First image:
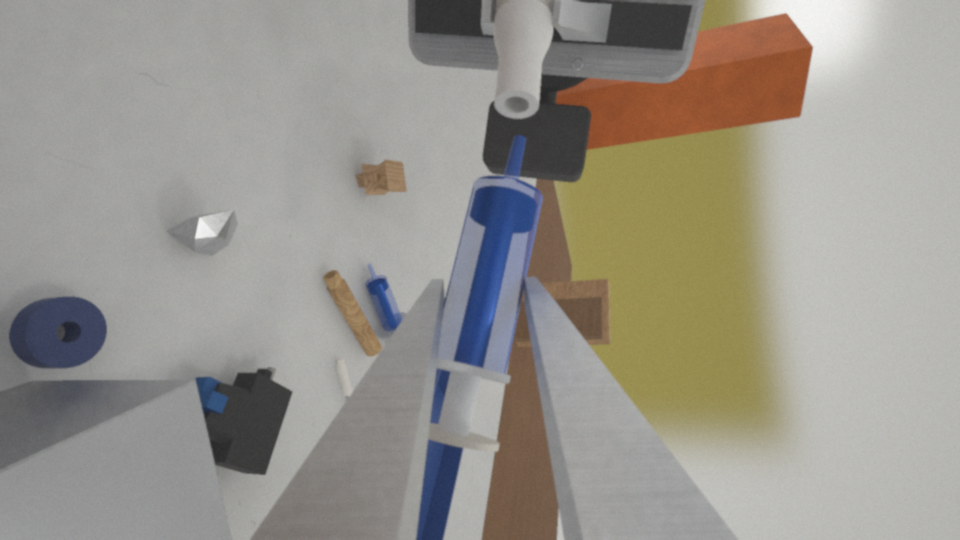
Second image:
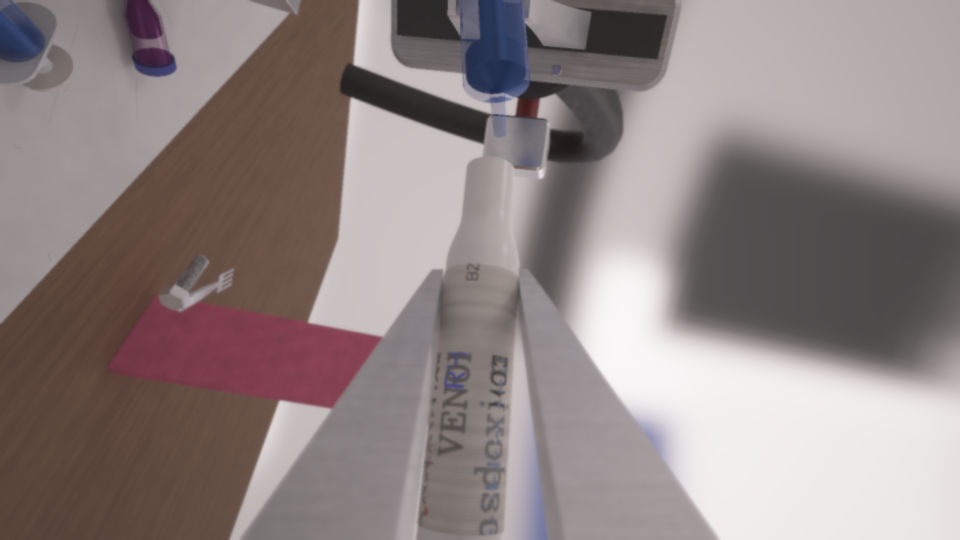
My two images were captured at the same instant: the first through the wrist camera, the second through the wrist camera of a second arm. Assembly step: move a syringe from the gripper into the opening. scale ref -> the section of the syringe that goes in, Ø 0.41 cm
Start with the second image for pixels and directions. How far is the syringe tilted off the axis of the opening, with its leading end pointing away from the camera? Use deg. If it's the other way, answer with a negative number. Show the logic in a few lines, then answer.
Leading end at (500,134)
30 mm back along its center line: (493,39)
If it were straight, that would be at (507,44)
The difference has a component of 4.6 px nearer to the camera
At about 2.74 px/mm, that's 4.6 / 2.74 = 1.7 mm
Its back end leans asin(1.7 / 30) = 3° that way, so its leading end points further from the camera
Answer: +3
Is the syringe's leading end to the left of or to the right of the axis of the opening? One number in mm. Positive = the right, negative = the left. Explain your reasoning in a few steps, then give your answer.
Leading end at (500,134), opening at (490,169)
Gap along the axis ≈ 11.0 mm
Pushed straight in, it lands at (497,170)
Its miss has a component of 6.9 px to the right
Scale that way ≈ 3.9 px/mm
Offset = 6.9 / 3.9 = 1.8 mm
Answer: +1.8
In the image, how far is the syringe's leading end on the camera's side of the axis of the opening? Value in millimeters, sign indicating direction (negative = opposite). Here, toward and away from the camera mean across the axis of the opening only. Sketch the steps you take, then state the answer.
Leading end at (500,134), opening at (490,169)
Gap along the axis ≈ 11.0 mm
Pushed straight in, it lands at (497,170)
Its miss has a component of 0.7 px further from the camera
Scale that way ≈ 2.02 px/mm
Offset = 0.7 / 2.02 = 0.3 mm
Answer: -0.3
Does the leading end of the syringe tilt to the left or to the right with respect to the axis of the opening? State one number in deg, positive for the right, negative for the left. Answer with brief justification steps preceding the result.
Leading end at (500,134)
30 mm back along its center line: (493,39)
If it were straight, that would be at (507,44)
The difference has a component of 14.0 px to the left
At about 3.54 px/mm, that's 14.0 / 3.54 = 4.0 mm
Its back end leans asin(4.0 / 30) = 8° that way, so its leading end points to the right
Answer: +8
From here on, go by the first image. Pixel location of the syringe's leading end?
(519,138)
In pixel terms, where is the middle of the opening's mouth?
(516,104)
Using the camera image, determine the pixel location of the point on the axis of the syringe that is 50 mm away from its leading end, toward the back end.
(478,319)
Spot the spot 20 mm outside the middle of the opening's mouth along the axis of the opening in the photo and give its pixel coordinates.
(510,168)
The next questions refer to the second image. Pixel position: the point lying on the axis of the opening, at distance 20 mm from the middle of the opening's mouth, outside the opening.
(495,104)
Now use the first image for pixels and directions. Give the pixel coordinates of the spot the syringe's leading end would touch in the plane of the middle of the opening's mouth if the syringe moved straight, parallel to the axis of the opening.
(522,104)
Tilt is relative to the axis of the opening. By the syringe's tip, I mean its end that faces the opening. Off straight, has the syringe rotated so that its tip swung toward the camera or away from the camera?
Toward the camera
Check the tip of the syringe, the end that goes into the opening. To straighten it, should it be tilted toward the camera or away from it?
Away from it
